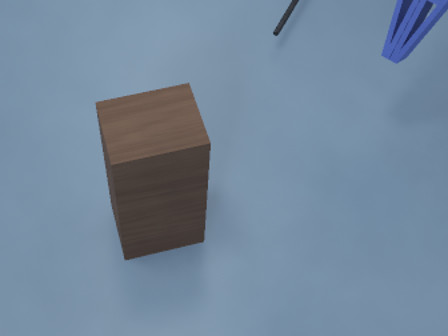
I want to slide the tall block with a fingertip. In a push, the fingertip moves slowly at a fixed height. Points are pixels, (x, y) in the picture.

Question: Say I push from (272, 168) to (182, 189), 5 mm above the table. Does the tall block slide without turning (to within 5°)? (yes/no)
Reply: no

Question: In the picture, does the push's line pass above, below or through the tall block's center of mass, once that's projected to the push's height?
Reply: Above it

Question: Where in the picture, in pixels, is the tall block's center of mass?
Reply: (154, 178)

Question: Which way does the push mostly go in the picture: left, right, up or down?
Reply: left
